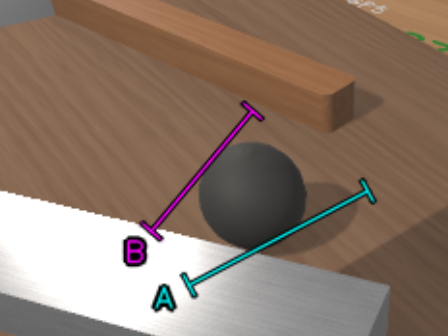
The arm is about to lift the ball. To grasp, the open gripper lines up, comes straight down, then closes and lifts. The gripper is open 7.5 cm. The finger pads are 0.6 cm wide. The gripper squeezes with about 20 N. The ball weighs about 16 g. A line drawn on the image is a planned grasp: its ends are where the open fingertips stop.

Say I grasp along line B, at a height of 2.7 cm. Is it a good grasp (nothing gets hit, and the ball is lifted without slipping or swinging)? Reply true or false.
false
